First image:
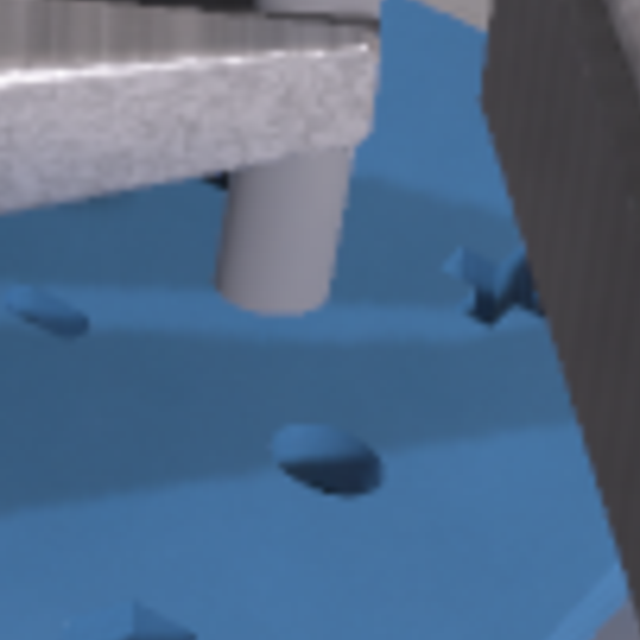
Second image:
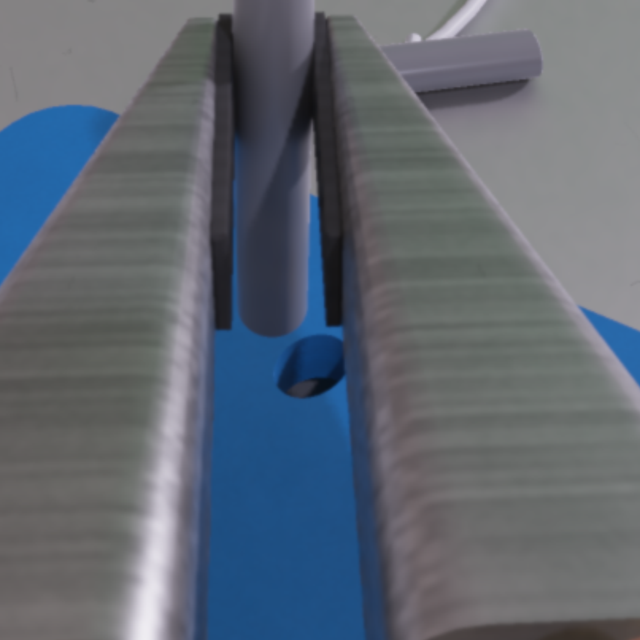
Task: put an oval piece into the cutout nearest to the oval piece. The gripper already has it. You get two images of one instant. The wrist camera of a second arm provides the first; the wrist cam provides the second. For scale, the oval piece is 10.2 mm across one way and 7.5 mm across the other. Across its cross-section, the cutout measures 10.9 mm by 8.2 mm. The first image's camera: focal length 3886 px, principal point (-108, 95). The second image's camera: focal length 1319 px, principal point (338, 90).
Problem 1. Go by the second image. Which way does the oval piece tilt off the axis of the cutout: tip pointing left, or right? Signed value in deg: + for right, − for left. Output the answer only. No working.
-1
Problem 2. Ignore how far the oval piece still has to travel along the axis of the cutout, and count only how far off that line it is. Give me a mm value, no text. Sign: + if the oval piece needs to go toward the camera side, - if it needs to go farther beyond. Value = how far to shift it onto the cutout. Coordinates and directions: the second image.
-6.3
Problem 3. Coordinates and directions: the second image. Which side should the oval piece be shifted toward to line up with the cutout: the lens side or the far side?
the far side
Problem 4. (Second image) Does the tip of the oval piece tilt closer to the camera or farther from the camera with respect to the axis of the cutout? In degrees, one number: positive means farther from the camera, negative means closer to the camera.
-3
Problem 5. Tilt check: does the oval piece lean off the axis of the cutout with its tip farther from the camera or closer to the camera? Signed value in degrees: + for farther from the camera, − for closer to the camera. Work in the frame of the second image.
-3
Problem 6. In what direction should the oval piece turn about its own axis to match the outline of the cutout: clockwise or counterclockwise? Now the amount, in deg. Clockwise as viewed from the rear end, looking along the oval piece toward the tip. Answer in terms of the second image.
Clockwise, 35°
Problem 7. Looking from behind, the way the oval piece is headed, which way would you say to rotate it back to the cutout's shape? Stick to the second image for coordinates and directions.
Clockwise.
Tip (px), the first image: (270, 288)
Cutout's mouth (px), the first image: (327, 459)
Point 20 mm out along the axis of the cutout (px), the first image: (348, 289)
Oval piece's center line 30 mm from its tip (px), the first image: (315, 19)
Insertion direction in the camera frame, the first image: [-0.02, 0.79, 0.62]
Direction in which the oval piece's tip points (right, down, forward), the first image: [-0.06, 0.77, 0.63]
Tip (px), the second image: (272, 306)
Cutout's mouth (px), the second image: (312, 365)
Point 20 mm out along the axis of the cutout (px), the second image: (312, 237)
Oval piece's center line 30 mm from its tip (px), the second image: (273, 67)
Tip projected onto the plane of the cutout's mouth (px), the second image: (274, 407)
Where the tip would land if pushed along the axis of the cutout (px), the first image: (255, 420)
